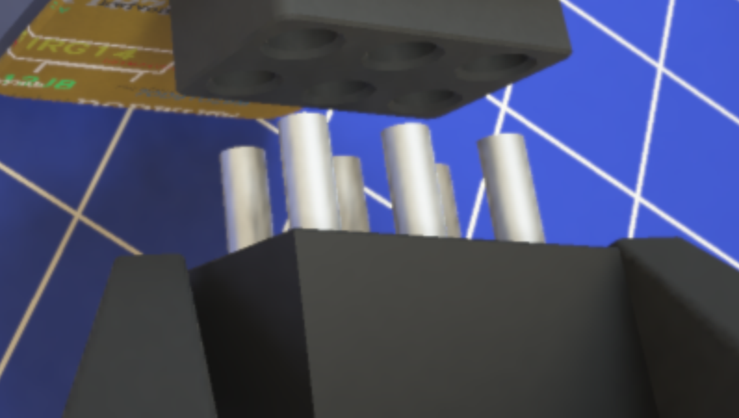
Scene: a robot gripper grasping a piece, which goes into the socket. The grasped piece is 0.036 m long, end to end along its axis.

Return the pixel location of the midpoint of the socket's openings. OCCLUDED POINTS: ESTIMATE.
(368, 75)
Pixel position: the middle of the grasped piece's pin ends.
(370, 146)
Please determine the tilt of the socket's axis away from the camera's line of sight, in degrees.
71 degrees
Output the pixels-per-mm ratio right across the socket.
9.5
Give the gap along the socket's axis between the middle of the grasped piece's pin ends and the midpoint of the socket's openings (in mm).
7.8 mm
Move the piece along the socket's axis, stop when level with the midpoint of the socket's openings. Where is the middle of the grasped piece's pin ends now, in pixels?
(359, 77)
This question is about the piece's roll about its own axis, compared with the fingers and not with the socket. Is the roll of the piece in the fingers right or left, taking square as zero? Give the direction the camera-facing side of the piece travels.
Right
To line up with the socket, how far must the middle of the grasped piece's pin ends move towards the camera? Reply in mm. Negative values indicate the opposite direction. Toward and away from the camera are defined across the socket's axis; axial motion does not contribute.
+0.2
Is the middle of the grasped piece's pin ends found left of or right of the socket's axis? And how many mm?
Left, 1.0 mm
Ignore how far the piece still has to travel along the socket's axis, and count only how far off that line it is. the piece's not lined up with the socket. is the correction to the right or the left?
to the right
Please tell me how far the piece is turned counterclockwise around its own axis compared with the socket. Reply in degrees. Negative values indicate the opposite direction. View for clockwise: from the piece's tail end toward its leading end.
0
